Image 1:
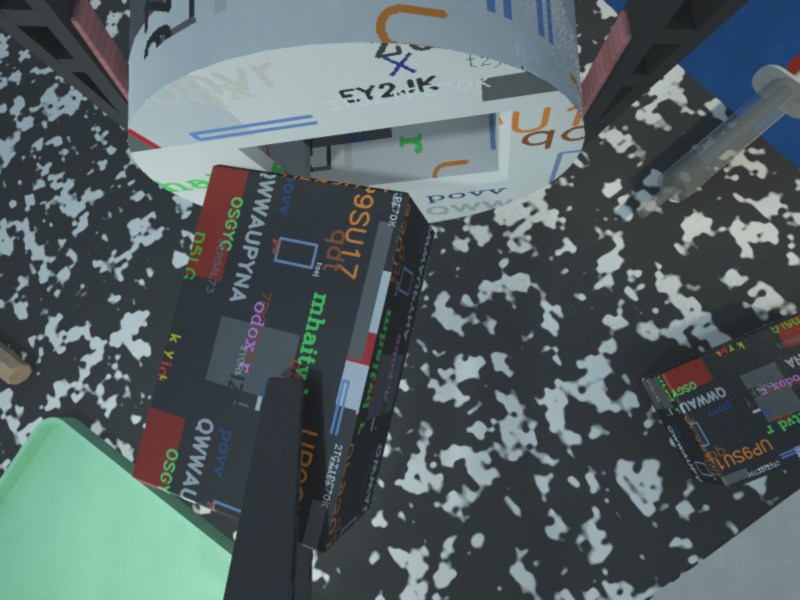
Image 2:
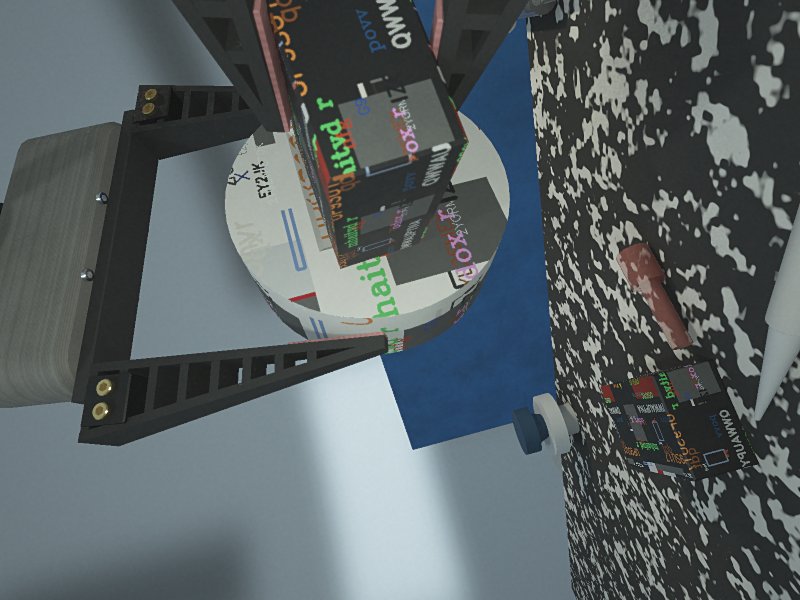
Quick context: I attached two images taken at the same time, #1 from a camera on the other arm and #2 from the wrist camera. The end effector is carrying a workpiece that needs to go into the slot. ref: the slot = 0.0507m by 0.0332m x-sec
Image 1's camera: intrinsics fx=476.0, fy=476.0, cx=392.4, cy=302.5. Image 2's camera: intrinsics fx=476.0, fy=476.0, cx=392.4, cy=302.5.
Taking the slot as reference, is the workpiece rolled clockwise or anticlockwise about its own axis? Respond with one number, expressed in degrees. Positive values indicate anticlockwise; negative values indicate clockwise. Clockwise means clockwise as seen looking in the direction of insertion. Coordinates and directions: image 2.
3.1
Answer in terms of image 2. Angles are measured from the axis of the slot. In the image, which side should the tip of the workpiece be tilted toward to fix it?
Right
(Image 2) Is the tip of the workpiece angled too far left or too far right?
Too far left
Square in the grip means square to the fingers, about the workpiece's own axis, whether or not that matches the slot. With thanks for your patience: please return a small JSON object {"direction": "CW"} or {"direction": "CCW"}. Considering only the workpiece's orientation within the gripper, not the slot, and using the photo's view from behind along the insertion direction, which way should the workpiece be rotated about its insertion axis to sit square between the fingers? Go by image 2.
{"direction": "CW"}
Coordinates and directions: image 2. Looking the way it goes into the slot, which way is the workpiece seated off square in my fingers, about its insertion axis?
Counterclockwise
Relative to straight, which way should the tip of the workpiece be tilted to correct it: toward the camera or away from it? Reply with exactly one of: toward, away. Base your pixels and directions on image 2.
toward
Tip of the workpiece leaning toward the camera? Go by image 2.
No
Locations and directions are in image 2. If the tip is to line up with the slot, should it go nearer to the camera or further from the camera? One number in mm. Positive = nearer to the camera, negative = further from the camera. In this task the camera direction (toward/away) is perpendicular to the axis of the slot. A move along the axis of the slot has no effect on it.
-13.3
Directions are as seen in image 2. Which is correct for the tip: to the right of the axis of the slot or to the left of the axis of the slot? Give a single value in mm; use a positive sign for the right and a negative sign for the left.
1.5
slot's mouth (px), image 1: (387, 166)
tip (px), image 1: (331, 198)
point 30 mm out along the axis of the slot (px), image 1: (392, 295)
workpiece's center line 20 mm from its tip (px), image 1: (311, 281)
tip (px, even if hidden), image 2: (358, 193)
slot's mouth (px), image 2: (352, 174)
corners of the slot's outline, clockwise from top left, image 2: (291, 132), (376, 113), (418, 220), (323, 245)
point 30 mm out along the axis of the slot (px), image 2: (345, 109)
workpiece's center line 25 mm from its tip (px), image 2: (358, 160)
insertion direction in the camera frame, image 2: [-0.01, 0.41, 0.91]
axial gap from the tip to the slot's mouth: 6.4 mm
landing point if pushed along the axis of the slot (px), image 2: (359, 205)
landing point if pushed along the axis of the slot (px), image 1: (331, 171)
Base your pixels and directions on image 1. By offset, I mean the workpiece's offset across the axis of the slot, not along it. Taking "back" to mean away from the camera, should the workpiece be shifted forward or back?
forward
